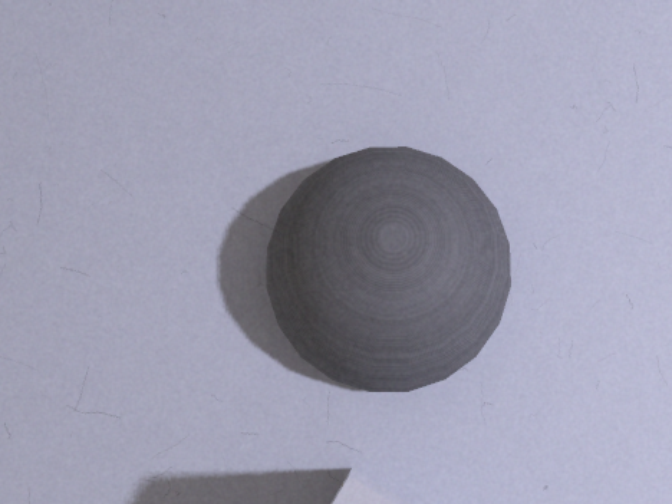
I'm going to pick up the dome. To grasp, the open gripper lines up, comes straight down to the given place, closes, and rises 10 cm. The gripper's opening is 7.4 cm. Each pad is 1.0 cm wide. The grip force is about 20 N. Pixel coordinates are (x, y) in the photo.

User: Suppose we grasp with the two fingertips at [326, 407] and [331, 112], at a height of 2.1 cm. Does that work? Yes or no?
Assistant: No
